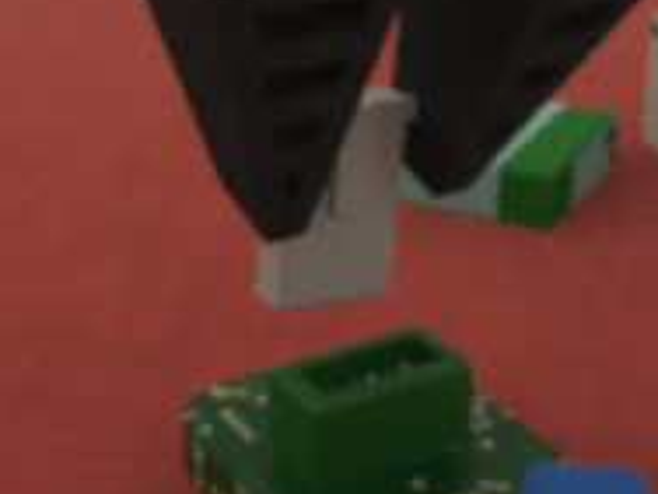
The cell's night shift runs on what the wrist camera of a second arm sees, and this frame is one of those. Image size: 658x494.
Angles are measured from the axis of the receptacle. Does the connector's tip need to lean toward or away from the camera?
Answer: It needs to lean away from the camera.
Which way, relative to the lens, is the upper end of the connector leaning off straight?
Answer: Away from the lens
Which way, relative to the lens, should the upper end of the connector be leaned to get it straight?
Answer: Toward the lens
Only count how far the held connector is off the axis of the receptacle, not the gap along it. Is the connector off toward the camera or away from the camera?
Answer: away from the camera
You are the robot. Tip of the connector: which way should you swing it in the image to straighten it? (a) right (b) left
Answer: a
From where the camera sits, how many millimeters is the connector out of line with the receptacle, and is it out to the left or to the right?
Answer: 4.7 mm, to the left
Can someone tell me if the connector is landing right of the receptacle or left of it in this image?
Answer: It's landing left of it.
